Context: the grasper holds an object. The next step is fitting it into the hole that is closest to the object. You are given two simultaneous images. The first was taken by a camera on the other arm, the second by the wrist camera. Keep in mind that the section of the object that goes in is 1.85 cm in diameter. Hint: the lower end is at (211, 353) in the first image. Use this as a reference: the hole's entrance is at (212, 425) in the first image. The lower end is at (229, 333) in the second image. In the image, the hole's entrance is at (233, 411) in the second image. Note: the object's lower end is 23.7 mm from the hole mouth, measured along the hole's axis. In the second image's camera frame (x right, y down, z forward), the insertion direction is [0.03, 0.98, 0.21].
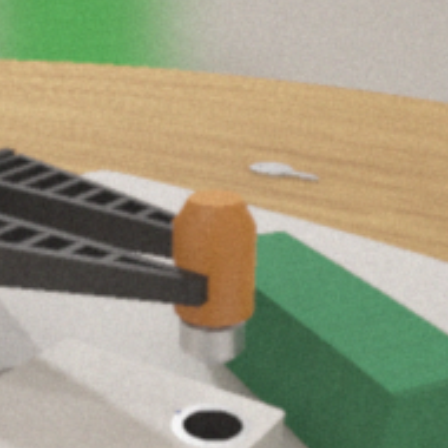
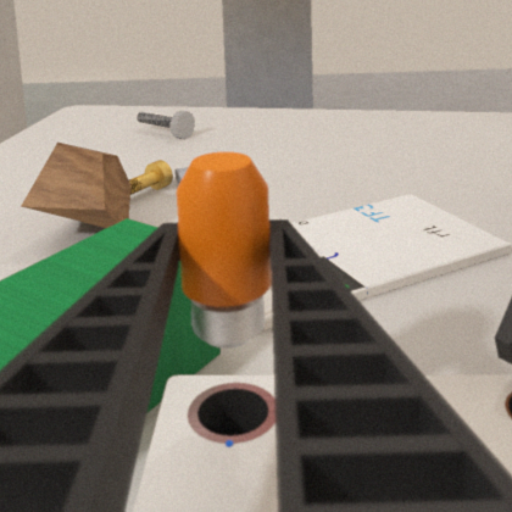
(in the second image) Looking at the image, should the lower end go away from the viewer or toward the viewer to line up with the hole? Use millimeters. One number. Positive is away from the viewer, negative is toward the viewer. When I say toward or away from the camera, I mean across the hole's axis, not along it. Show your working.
The second image: lower end at (229, 333), hole at (233, 411)
The first image: lower end at (211, 353), hole at (212, 425)
Let g be the gap along the axis, d the offset away from the second image's camera, and s the offset to the right in the second image
s ≈ -0.1 mm
In the second image it looks 18.0 mm out along the axis: 0.8 g + 0.6 d = 18.0
In the first image it looks -1.3 mm across the axis (right is positive): 0.91 d - 0.4 s = -1.3
Solving: g = 23.6 mm, d = -1.5 mm
=> 1.5
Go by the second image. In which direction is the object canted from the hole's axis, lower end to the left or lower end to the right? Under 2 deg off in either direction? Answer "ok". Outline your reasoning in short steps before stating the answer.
Lower end at (229, 333)
30 mm back along its center line: (224, 223)
If it were straight, that would be at (224, 223)
The difference has a component of 0.0 px to the left
At about 4.06 px/mm, that's 0.0 / 4.06 = 0.0 mm
Its back end leans asin(0.0 / 30) = 0° that way
=> ok
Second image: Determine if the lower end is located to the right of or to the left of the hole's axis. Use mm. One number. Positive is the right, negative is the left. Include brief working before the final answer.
Lower end at (229, 333), hole at (233, 411)
Gap along the axis ≈ 23.7 mm
Pushed straight in, it lands at (232, 415)
Its miss has a component of 0.5 px to the left
Scale that way ≈ 3.81 px/mm
Offset = 0.5 / 3.81 = 0.1 mm
=> -0.1
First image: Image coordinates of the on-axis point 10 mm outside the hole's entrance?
(213, 396)
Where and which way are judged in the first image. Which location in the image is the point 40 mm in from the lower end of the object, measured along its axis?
(215, 219)
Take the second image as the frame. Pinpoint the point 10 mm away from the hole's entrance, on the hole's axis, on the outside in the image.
(231, 377)
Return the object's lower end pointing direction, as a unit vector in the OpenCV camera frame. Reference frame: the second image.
[0.03, 0.98, 0.21]
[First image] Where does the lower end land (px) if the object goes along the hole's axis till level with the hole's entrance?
(208, 423)
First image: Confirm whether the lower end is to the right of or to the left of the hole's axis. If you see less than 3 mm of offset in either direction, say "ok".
ok
